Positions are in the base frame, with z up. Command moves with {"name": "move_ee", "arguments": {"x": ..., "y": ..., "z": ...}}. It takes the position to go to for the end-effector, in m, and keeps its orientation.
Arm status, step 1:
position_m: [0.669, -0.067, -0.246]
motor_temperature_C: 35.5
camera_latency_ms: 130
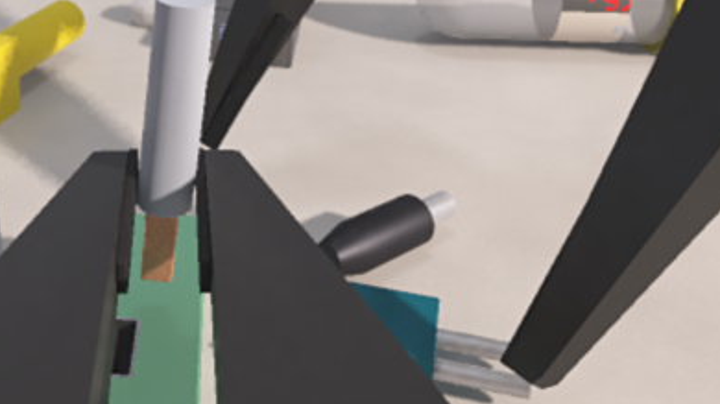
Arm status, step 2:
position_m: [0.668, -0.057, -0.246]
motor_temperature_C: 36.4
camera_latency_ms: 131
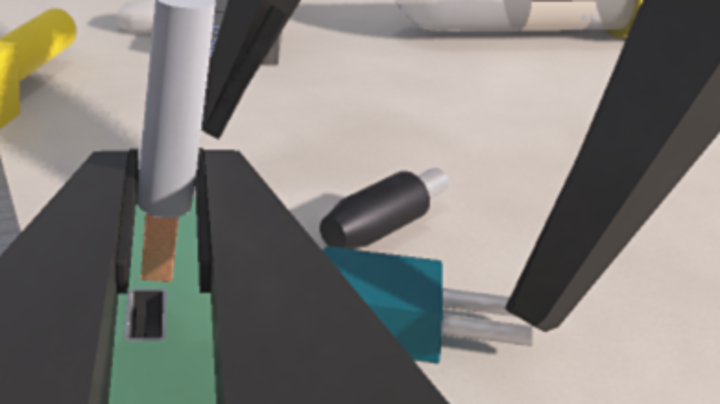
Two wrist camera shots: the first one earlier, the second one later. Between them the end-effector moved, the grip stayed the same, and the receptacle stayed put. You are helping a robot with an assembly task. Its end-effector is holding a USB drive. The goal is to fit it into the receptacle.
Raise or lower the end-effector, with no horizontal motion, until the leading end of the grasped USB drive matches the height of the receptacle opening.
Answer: {"name": "move_ee", "arguments": {"x": 0.668, "y": -0.057, "z": -0.256}}
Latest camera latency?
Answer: 131 ms
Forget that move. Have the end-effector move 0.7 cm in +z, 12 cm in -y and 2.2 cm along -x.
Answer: {"name": "move_ee", "arguments": {"x": 0.646, "y": -0.177, "z": -0.239}}
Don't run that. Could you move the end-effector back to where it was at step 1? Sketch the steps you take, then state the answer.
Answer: Now at [0.668, -0.057, -0.246]
Move by [0.001, -0.010, 0.000]
x: 0.668 + 0.001 = 0.669
y: -0.057 - 0.010 = -0.067
z: -0.246 + 0.000 = -0.246
Answer: {"name": "move_ee", "arguments": {"x": 0.669, "y": -0.067, "z": -0.246}}
